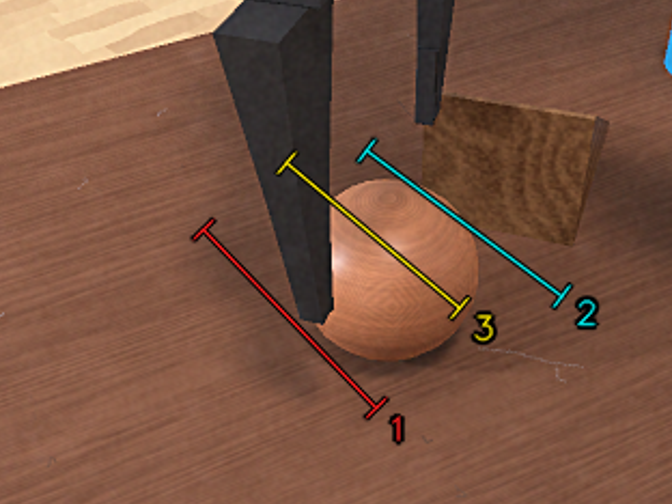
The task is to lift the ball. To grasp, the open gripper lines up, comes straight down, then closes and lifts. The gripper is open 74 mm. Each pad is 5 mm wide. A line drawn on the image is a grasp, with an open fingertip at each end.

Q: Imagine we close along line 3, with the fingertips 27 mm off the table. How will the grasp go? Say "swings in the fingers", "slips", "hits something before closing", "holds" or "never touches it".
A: holds
